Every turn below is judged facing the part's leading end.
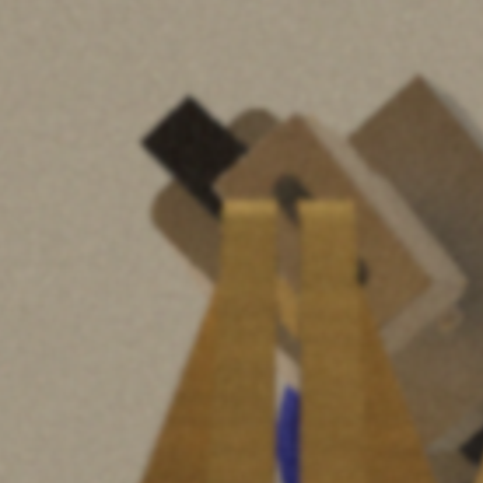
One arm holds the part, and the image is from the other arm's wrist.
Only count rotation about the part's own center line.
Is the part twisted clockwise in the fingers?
Yes
